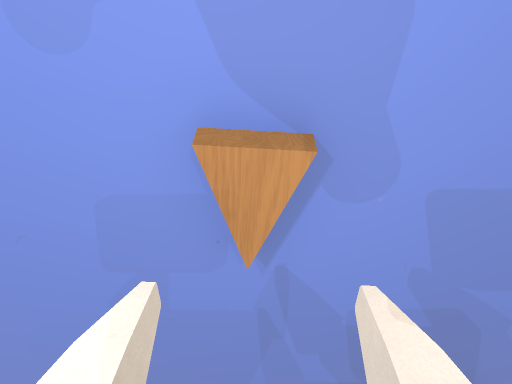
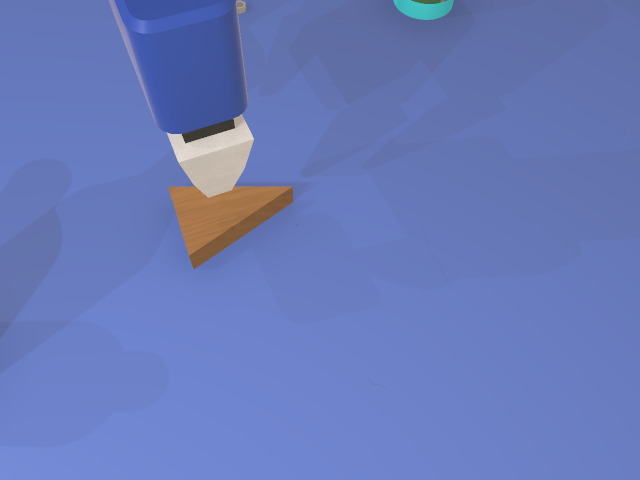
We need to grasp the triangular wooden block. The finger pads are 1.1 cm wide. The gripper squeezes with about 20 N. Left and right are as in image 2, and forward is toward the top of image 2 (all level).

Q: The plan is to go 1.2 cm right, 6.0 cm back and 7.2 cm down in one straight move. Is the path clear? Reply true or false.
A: false
